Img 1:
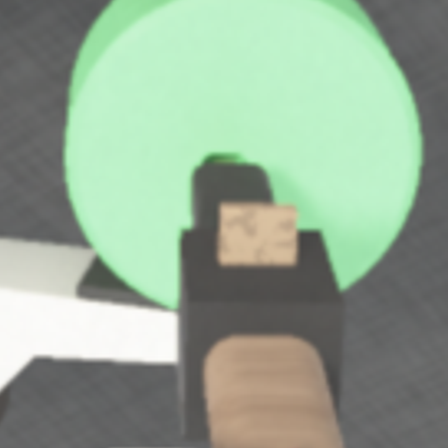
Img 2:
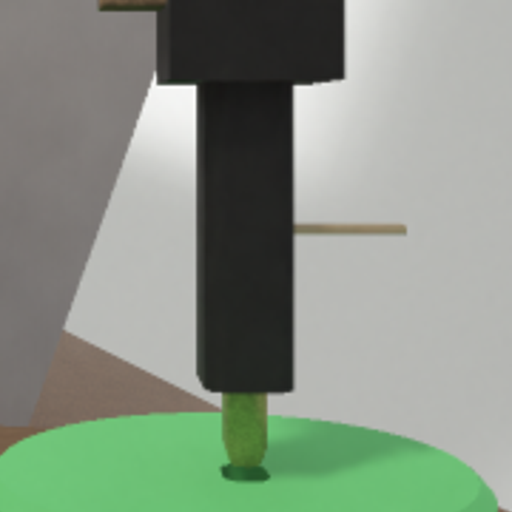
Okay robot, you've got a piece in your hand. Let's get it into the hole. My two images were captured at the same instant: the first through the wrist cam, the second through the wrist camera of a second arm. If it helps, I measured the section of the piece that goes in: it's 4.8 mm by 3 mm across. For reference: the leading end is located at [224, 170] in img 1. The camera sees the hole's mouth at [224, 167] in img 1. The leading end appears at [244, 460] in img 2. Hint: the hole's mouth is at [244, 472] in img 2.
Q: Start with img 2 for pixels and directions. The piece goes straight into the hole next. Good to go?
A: Yes. It's lined up and straight, so push it straight in.
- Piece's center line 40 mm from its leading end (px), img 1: [263, 374]
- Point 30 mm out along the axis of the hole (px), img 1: [250, 306]
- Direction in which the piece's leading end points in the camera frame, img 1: [0.00, -0.25, 0.97]
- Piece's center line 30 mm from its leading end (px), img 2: [244, 35]
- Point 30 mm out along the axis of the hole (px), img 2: [244, 47]
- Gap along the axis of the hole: 0.8 mm
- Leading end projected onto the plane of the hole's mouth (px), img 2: [244, 472]
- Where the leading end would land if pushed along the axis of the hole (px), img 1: [224, 167]
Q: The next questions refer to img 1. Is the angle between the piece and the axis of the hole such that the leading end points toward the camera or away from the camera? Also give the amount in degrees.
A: 0°
